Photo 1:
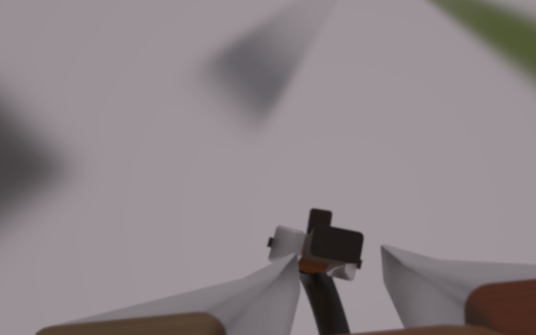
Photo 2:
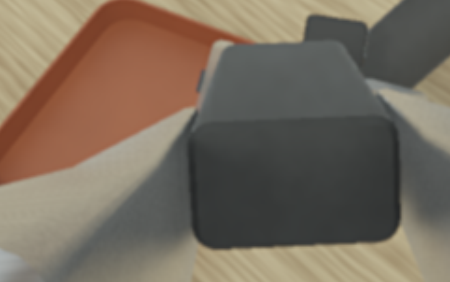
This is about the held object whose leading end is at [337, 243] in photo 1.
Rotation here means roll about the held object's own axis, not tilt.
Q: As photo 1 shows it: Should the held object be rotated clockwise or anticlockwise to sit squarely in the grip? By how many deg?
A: clockwise, 3°
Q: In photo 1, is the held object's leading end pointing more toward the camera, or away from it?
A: toward
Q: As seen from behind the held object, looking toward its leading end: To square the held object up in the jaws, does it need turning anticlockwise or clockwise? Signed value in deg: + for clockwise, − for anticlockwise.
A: -3
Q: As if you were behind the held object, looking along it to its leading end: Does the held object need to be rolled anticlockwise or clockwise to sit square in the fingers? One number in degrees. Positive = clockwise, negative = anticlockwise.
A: -3
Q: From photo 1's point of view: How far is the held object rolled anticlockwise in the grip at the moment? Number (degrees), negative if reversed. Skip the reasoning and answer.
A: 3
